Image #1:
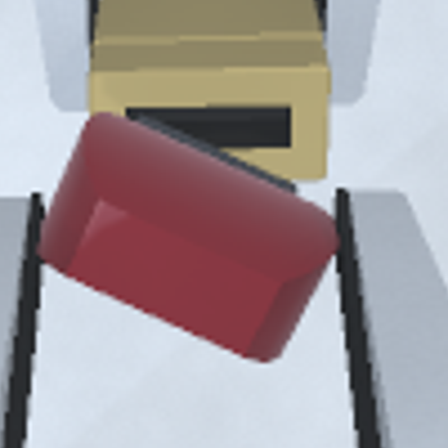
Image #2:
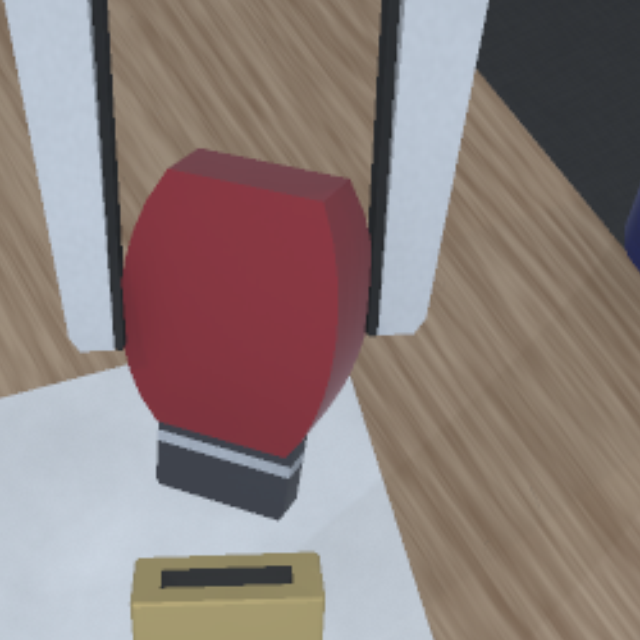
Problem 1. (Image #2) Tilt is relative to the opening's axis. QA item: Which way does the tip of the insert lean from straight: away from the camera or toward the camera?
The tip leans 6° away from the camera.

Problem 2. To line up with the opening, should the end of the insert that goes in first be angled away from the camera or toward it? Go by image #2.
toward

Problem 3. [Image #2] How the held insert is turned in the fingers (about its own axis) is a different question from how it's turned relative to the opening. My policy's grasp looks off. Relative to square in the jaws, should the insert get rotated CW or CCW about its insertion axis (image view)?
CCW

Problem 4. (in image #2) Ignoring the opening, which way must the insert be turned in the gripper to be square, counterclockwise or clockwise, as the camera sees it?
It must be turned counterclockwise in the gripper.

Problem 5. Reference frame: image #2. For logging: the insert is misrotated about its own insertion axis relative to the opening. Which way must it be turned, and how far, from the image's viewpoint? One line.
counterclockwise 24 degrees

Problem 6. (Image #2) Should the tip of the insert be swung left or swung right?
It should be swung right.

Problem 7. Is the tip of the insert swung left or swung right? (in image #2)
It's swung left.
